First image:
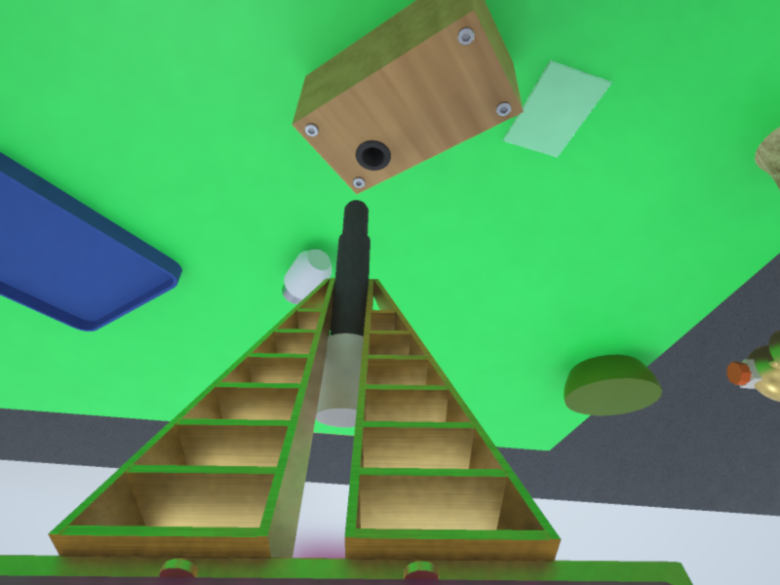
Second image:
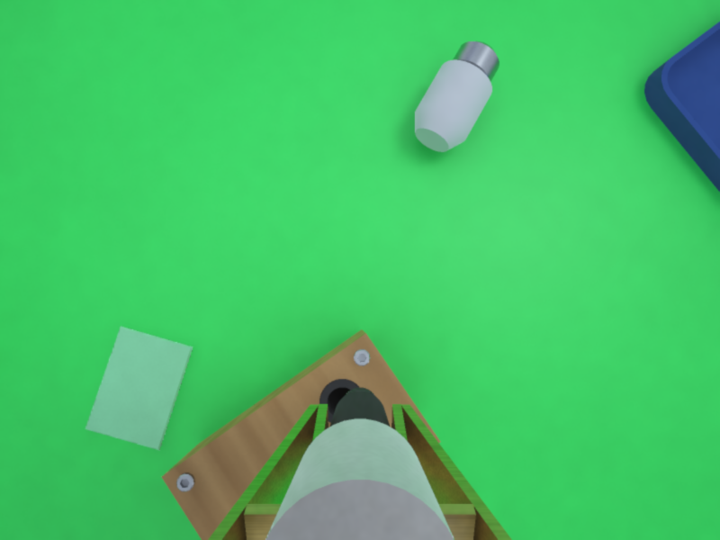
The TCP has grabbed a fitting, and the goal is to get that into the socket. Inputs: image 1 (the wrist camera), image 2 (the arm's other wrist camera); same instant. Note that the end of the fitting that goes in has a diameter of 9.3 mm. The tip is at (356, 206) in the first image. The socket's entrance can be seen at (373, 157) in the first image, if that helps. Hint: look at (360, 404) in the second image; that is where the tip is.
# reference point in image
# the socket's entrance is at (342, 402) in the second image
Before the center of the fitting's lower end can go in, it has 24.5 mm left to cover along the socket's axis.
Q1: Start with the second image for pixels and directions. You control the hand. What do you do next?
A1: Swing the fitting's tail end 2 degrees right and 2 degrees down in the image, pivoting on its tip. Move the fitting 5 mm left and 4 mm down in the image. Then slide it straight in.
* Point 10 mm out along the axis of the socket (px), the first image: (371, 173)
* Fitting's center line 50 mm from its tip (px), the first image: (349, 320)
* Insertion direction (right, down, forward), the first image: [0.04, -0.81, 0.59]
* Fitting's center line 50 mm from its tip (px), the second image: (360, 462)
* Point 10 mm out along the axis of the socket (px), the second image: (342, 409)
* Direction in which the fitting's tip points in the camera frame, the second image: [0.00, 0.14, 0.99]
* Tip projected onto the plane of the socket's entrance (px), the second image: (357, 388)
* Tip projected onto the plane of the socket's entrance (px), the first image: (361, 165)
